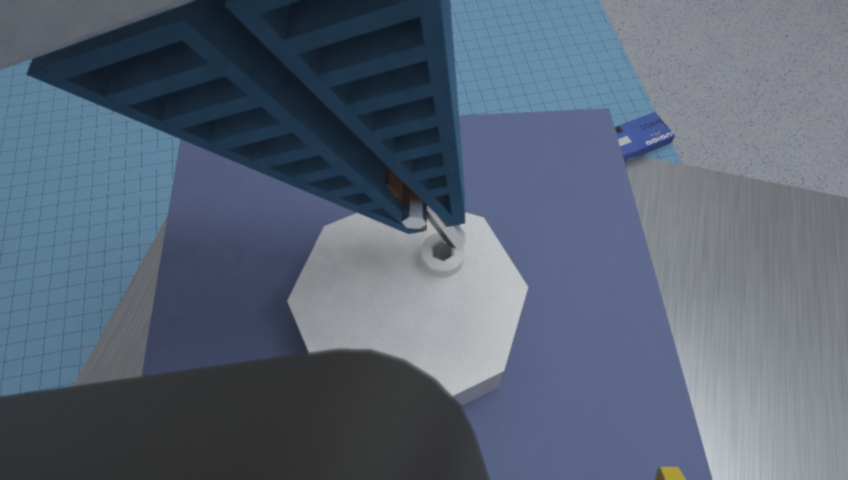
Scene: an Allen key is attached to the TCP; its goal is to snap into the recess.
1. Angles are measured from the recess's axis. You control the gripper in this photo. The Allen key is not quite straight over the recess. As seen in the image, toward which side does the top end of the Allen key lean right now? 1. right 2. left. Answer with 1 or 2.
2
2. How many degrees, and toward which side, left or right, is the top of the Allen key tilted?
21.6 degrees, left
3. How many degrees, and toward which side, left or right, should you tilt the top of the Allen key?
21.6 degrees, right
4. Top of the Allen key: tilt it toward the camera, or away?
Away
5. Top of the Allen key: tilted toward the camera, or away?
Toward
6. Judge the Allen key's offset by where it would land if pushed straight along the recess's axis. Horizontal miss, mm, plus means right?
3.9 mm
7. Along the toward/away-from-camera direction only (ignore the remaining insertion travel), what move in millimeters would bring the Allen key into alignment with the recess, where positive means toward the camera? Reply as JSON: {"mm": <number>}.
{"mm": 3.0}
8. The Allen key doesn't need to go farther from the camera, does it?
No, it doesn't.
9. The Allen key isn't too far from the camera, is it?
Yes, it is.
